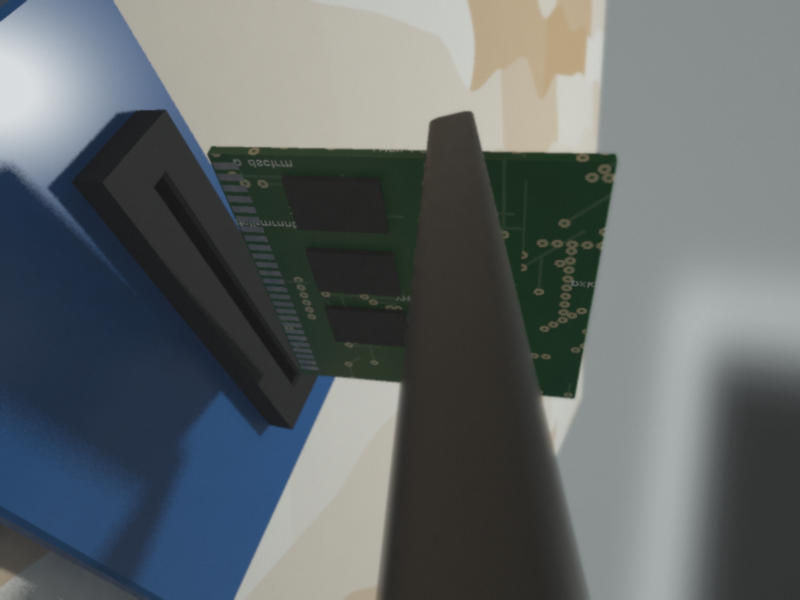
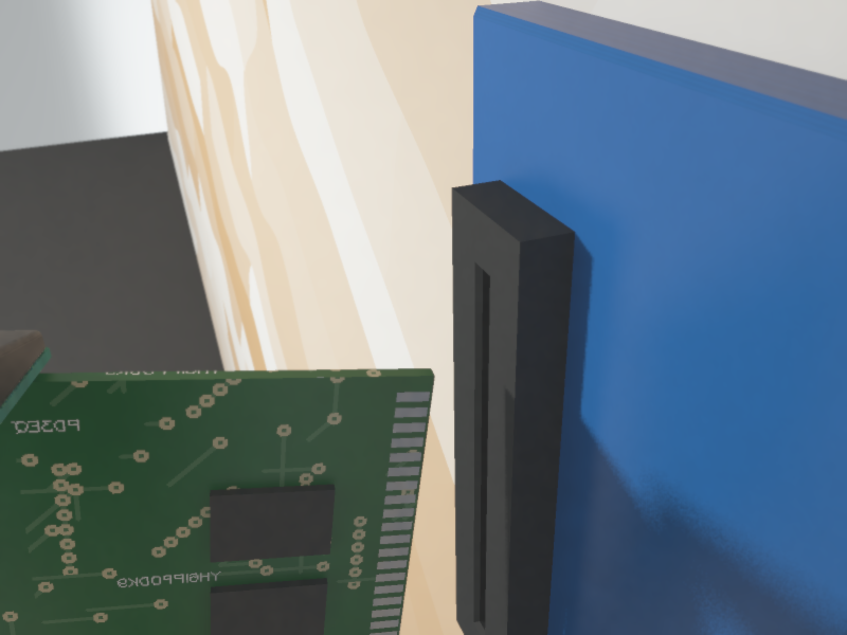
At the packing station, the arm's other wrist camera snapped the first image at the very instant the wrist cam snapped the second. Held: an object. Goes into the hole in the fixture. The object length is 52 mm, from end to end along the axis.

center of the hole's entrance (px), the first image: (240,297)
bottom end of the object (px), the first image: (264,281)
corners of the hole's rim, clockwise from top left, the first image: (165,176), (298,374), (294,384), (157,187)
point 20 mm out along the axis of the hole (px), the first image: (334,308)
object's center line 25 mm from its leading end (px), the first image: (412,291)
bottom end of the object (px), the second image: (407,562)
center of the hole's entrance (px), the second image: (480,475)
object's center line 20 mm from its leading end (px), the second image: (240,575)
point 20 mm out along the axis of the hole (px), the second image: (324,519)
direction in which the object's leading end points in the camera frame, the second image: [0.97, 0.00, 0.25]
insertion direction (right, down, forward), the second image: [0.93, -0.20, 0.32]
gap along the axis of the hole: 11 mm
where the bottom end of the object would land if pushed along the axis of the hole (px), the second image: (487,538)
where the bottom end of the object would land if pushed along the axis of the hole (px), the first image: (213,276)

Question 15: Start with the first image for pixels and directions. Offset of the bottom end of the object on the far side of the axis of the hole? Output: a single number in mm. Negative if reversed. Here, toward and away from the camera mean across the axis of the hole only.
-8

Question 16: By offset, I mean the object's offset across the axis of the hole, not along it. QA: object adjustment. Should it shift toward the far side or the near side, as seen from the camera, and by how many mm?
Far side, 8 mm

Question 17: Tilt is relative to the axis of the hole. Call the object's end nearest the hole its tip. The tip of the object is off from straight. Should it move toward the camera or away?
away

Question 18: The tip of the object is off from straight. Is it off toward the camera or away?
toward

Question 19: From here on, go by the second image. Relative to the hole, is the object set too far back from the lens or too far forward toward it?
Too far back from the lens, 4 mm.

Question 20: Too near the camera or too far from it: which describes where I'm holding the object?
Too far from it.
